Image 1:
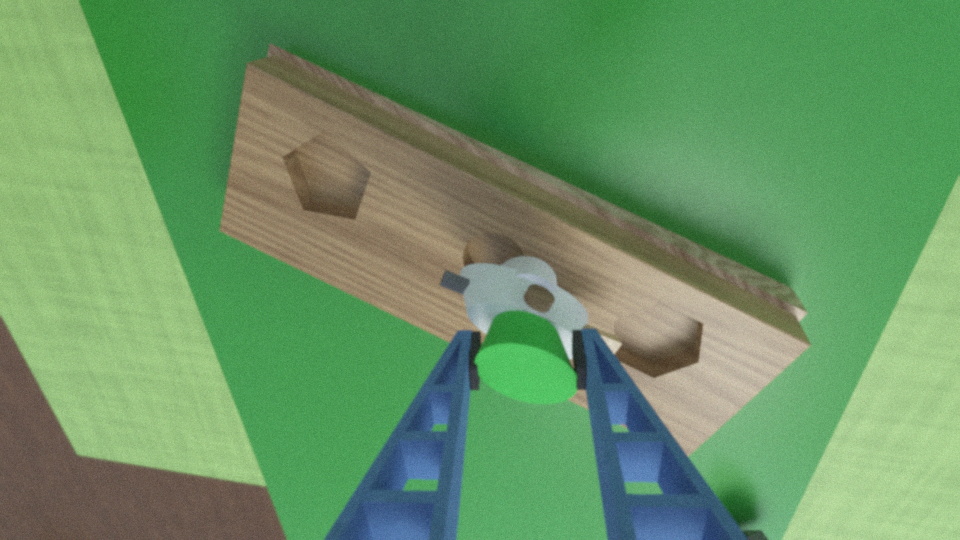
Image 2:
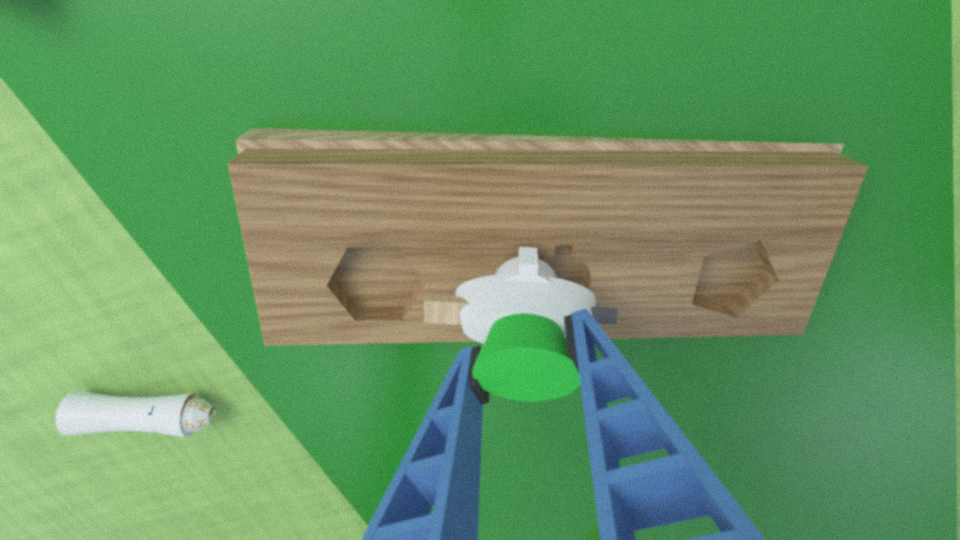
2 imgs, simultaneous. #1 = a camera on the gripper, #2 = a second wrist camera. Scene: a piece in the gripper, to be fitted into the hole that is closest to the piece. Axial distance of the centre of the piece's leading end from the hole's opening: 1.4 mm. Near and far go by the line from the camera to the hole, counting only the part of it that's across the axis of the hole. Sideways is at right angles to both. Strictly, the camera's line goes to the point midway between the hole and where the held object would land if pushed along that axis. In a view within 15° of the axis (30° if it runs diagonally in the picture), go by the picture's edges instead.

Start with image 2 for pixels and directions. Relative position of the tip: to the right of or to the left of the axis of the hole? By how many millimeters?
left, 10.2 mm
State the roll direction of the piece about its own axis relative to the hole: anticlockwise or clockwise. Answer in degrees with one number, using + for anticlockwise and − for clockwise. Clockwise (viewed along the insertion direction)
0.1
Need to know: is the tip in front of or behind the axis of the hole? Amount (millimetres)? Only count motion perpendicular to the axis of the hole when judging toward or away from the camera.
in front, 5.2 mm
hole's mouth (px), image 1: [493, 261]
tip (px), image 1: [524, 282]
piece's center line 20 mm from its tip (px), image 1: [525, 321]
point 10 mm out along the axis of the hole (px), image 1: [487, 278]
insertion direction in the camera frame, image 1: [0.21, -0.49, 0.84]
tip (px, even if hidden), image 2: [524, 282]
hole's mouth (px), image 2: [559, 282]
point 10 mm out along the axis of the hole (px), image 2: [566, 299]
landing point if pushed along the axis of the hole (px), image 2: [524, 280]
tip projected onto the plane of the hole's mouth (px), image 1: [525, 279]
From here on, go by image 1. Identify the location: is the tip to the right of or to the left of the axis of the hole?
right
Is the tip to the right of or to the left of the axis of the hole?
right
